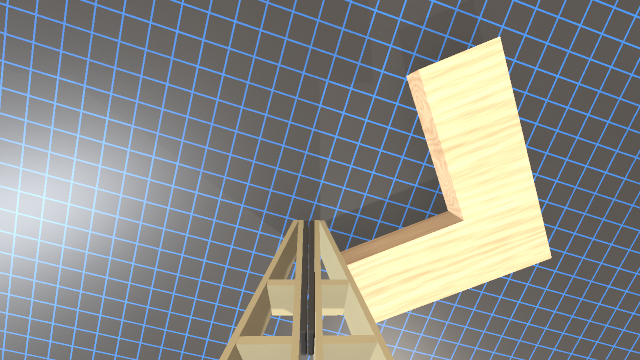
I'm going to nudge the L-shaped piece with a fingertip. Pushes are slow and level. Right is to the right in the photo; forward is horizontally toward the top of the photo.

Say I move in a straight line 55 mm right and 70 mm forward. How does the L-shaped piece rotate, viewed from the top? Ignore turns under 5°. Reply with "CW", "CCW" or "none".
CW

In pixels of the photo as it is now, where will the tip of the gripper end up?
[486, 19]

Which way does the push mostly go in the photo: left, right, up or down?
up

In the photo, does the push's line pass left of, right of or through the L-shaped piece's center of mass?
Left of it
